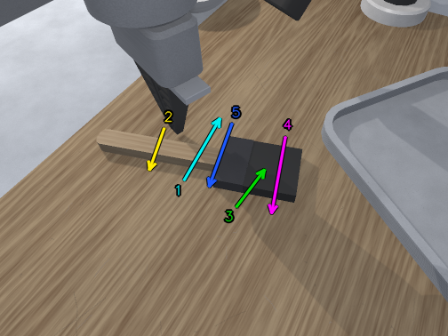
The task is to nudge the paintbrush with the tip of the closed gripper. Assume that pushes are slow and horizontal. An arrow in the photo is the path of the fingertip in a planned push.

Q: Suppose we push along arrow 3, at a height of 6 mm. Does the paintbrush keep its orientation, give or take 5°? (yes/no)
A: no

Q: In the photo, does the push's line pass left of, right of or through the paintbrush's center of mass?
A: Right of it

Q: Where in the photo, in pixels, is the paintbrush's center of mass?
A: [218, 160]

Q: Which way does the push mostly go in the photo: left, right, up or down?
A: up

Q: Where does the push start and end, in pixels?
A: From [236, 206] to [264, 170]
